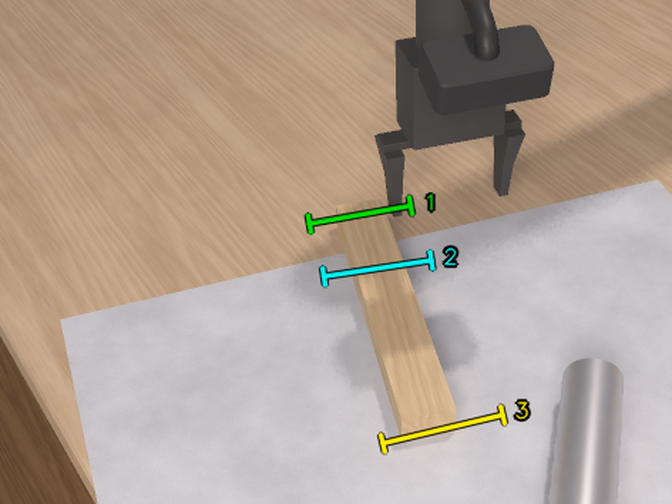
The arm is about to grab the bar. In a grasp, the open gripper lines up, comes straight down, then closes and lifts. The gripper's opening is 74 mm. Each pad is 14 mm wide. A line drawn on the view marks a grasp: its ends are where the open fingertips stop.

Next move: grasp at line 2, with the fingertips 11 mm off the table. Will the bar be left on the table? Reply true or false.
false
